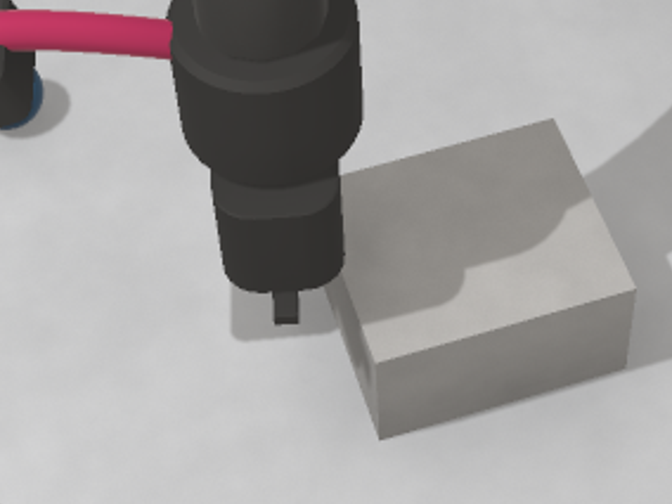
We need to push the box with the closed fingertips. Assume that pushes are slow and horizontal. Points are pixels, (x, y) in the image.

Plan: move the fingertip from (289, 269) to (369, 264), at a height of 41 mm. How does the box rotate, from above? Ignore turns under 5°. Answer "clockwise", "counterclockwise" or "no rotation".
no rotation
